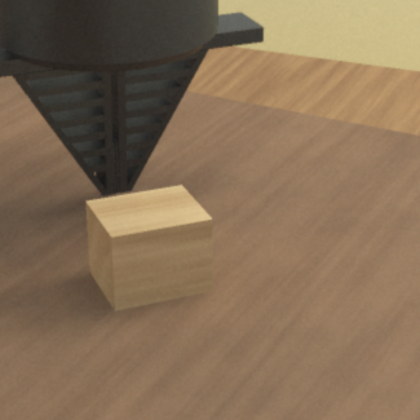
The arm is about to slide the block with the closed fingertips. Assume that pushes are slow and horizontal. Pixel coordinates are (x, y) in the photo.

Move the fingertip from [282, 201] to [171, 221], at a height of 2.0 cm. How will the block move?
It slides along with almost no turn.
